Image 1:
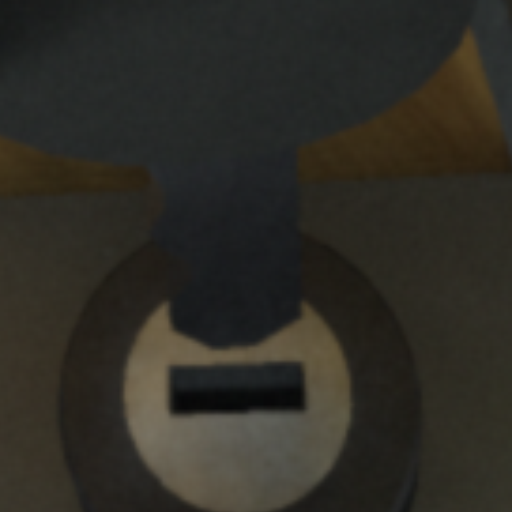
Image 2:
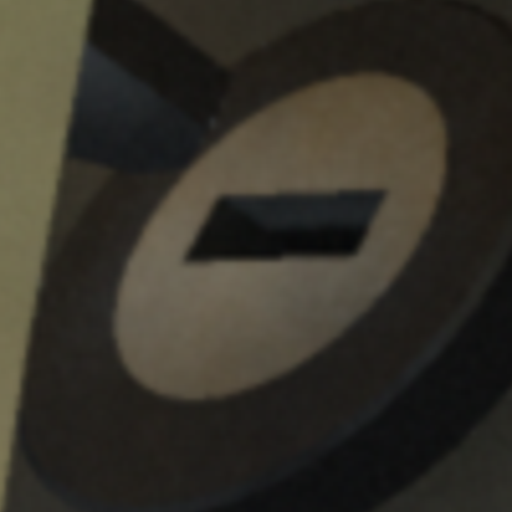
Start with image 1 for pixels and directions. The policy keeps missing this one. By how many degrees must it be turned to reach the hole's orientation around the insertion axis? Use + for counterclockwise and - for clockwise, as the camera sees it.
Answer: -3.5°
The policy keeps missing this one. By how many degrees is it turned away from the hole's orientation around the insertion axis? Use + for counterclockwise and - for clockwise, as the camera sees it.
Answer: 3.5°
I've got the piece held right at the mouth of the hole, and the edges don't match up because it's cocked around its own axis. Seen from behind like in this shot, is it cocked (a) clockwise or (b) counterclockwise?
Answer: b
